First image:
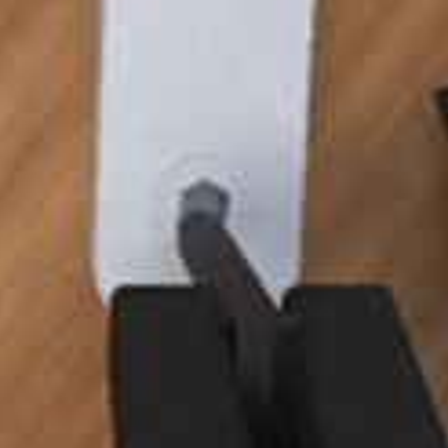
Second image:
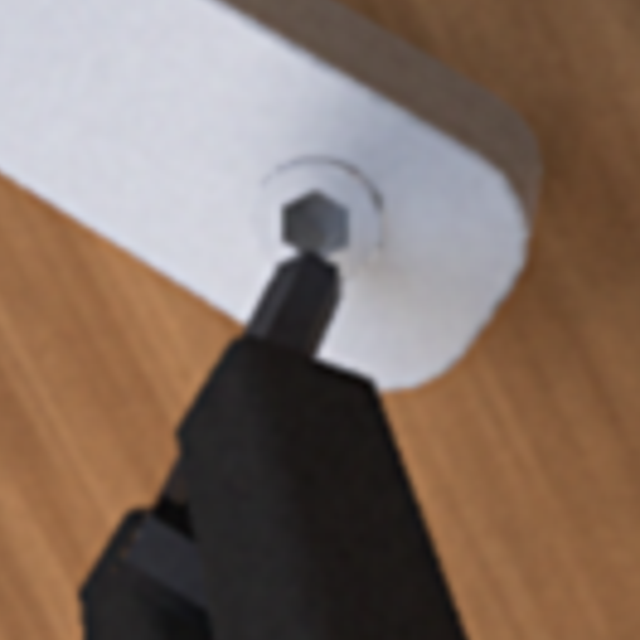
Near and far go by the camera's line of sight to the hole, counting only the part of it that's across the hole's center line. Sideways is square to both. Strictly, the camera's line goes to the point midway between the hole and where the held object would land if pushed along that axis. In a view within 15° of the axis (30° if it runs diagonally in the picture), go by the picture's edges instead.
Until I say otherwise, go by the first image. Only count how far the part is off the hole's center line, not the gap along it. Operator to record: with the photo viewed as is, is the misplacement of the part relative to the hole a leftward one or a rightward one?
Leftward
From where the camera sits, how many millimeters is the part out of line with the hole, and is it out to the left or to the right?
1.7 mm, to the left
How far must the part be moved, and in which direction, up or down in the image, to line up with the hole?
2.0 mm up
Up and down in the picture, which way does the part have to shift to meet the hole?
Up
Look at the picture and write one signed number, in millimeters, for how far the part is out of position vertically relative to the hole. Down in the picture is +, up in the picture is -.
+2.0 mm
